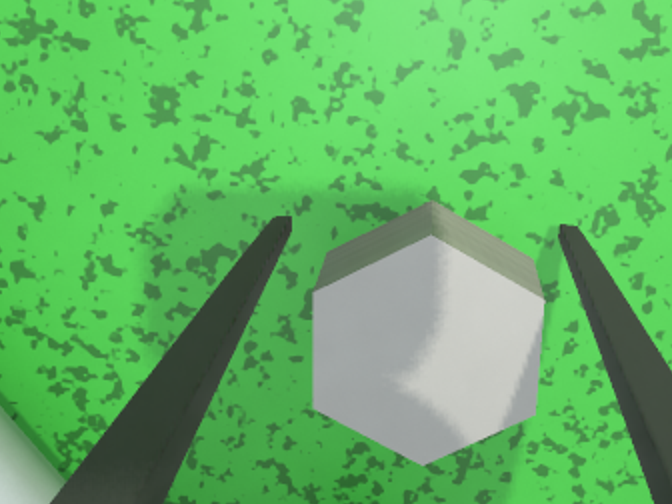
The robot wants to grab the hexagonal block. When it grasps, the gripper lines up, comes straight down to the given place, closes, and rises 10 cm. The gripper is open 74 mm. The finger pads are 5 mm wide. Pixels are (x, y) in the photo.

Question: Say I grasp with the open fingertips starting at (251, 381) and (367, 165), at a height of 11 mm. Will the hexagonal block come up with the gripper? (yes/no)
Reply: no
